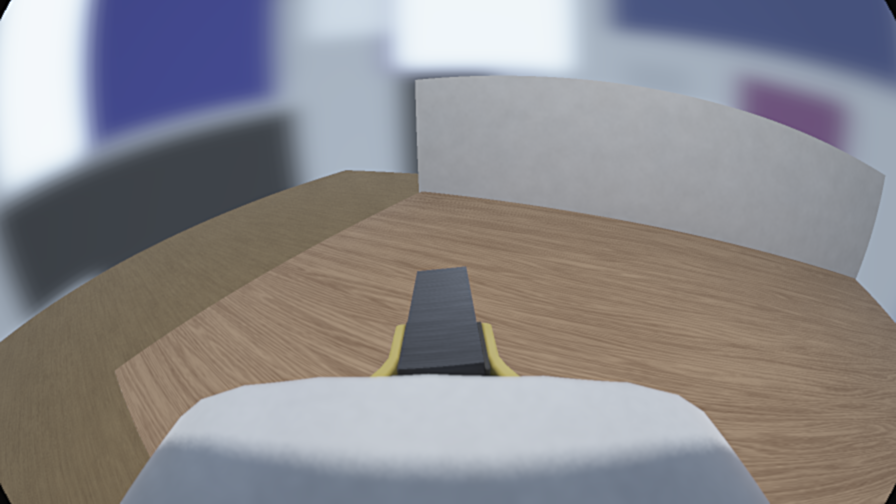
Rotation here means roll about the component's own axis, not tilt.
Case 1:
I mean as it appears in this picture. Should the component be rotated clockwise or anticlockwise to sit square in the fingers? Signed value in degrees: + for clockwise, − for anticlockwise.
5.0

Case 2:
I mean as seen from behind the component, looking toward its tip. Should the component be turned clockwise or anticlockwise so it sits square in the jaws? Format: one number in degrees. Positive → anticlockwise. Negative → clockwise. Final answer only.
-5.0

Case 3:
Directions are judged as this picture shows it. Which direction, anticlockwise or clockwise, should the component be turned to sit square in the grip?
clockwise
